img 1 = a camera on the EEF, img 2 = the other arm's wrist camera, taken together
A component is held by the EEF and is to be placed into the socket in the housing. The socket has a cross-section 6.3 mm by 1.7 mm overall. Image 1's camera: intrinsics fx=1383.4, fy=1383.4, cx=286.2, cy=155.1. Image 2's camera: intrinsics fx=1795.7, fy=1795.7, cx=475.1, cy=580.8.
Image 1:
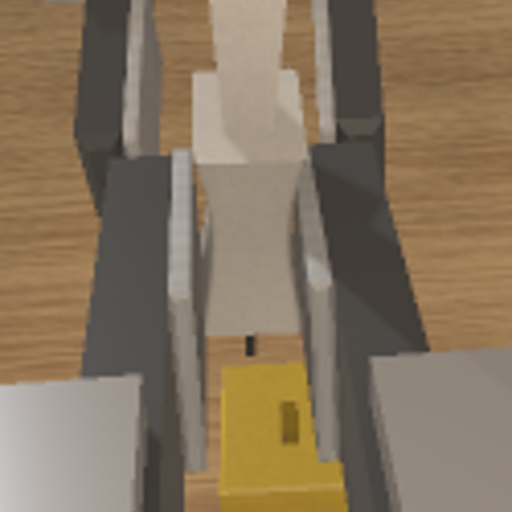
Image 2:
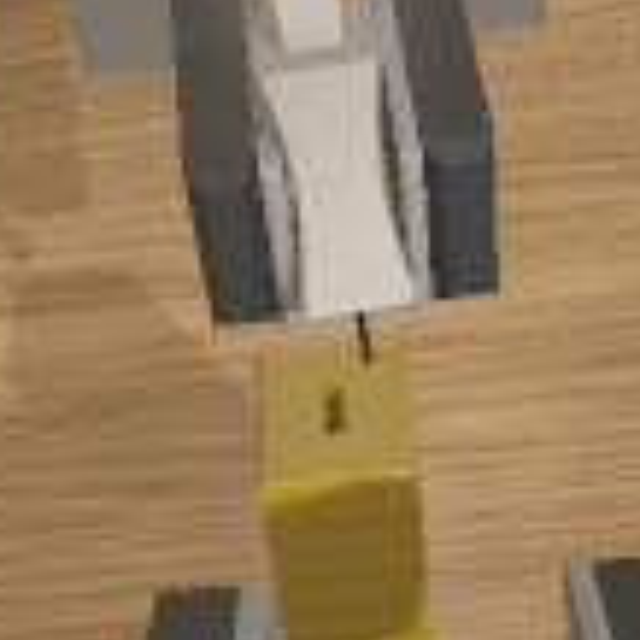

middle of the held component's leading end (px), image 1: (250, 337)
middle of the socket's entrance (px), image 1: (290, 421)
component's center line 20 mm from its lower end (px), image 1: (248, 182)
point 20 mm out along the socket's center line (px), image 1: (280, 259)
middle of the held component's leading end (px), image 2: (365, 348)
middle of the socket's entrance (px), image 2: (333, 409)
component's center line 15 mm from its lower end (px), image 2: (338, 188)
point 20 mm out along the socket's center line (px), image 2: (309, 222)
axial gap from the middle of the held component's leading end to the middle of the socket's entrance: 8.7 mm
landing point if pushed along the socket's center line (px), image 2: (374, 425)
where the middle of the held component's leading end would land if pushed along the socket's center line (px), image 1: (255, 403)

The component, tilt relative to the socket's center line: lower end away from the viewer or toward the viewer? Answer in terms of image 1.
away

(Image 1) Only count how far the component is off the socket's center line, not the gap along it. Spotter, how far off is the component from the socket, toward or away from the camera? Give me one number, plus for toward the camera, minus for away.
-2.9 mm

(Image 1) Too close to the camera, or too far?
Too far.

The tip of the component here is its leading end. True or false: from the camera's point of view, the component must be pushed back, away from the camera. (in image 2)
True

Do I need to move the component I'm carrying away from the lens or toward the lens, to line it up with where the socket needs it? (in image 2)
I need to move it away from the lens.
